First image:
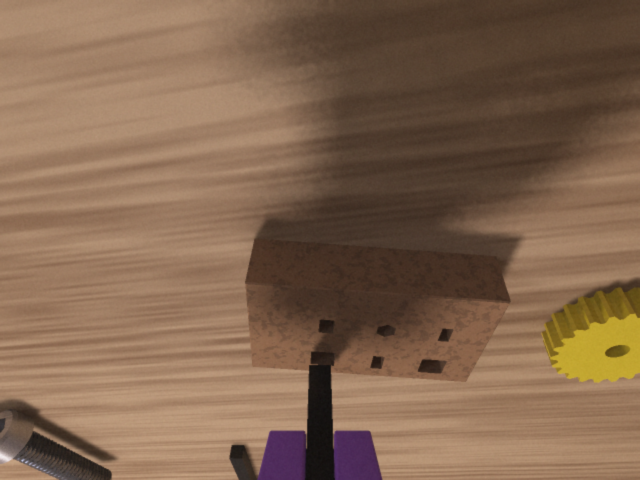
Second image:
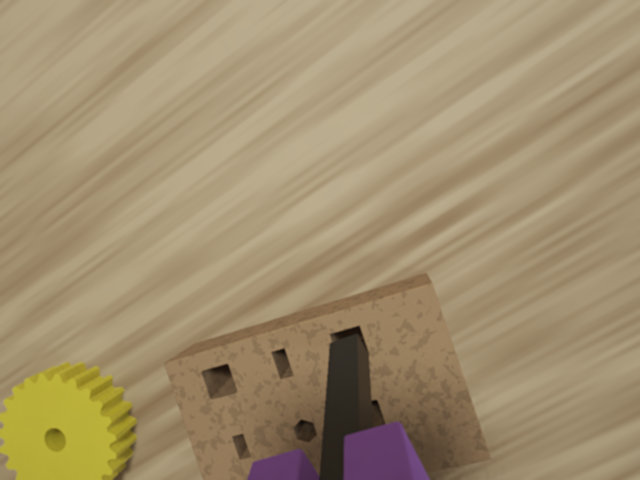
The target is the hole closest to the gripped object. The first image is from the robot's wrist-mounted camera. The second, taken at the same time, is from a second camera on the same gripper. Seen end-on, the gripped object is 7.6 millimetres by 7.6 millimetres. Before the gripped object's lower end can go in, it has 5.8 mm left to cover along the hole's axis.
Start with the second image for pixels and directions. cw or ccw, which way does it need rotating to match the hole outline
cw

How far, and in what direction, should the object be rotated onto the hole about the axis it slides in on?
4 degrees clockwise

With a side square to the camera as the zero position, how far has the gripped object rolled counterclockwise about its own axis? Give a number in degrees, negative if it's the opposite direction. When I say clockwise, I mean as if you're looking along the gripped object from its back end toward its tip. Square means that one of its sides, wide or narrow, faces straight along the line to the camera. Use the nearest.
24

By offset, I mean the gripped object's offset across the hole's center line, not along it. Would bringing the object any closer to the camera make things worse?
Yes

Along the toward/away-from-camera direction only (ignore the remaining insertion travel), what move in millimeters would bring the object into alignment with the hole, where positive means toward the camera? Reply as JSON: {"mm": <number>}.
{"mm": -0.7}

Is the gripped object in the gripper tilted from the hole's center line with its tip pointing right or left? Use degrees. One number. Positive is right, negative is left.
-11

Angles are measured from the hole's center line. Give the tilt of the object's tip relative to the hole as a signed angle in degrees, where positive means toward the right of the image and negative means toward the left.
-11°

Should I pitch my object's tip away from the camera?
Yes.

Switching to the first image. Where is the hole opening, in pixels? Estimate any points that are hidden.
(322, 358)

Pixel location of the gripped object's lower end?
(320, 373)

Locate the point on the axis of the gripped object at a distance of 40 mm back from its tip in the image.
(320, 473)

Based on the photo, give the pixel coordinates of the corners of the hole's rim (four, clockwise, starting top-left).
(311, 351), (335, 352), (333, 365), (310, 364)

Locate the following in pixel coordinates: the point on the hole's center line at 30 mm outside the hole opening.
(318, 443)

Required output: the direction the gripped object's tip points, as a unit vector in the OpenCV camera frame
[0.00, -0.40, 0.92]

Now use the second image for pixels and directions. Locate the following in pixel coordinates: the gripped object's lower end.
(349, 349)

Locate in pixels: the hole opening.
(349, 344)

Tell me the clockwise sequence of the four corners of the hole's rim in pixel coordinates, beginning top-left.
(329, 334), (359, 325), (370, 355), (339, 364)

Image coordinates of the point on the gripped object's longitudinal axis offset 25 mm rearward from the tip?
(348, 429)

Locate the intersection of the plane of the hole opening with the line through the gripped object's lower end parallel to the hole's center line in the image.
(351, 342)

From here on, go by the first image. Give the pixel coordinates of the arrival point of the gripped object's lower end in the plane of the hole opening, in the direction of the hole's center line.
(320, 359)

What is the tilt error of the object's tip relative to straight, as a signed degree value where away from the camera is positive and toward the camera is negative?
+20°

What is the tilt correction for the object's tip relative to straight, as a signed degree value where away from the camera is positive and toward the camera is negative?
-20°
